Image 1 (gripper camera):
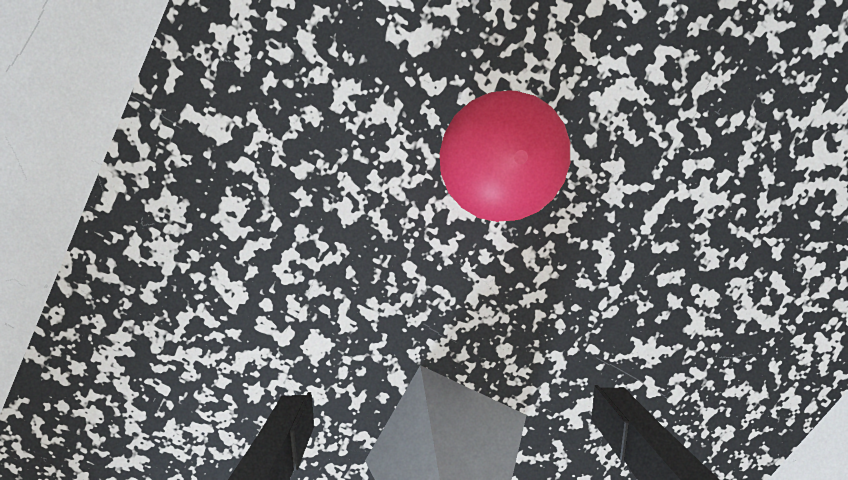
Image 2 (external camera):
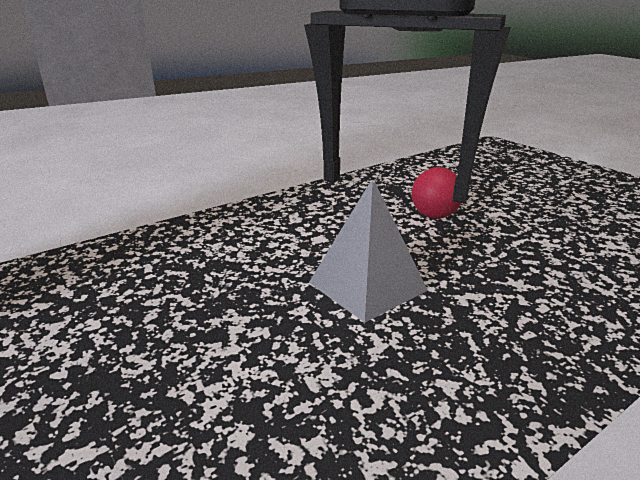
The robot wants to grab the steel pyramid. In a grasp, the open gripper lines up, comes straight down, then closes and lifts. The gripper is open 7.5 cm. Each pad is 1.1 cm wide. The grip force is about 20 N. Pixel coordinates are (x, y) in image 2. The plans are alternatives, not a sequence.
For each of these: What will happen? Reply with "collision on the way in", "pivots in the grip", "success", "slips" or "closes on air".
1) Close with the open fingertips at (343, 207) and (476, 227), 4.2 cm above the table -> slips
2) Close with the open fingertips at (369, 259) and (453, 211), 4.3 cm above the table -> closes on air
